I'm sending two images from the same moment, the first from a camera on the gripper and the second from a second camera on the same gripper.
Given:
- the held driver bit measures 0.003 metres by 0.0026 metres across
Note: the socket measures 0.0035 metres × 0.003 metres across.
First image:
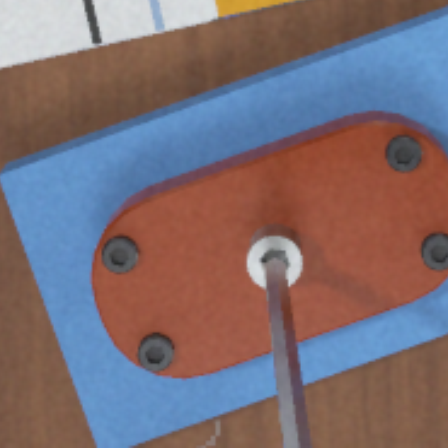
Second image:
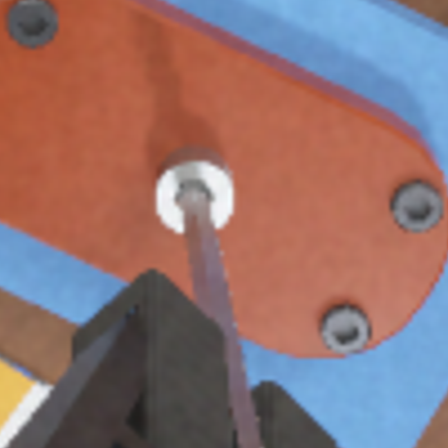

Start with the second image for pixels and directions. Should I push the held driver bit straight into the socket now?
Not yet. Tilt the held driver bit's rear end 7° away from the viewer, pivoting on its tip. Roll it 19° anticlockwise, as seen from its rear end. Then slide it straight in.
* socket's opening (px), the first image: (274, 262)
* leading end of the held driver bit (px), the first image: (274, 268)
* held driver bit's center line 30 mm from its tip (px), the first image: (291, 405)
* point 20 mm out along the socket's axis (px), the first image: (270, 330)
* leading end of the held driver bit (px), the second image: (195, 205)
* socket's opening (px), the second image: (194, 198)
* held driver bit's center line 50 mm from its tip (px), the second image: (226, 371)
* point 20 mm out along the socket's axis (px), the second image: (201, 282)
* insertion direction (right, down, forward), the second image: [0.10, -0.30, 0.95]
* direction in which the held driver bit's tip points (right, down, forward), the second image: [0.09, -0.18, 0.98]
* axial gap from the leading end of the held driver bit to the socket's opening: 2 mm
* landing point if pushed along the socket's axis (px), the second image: (194, 198)
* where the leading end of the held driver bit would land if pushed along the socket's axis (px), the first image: (274, 263)
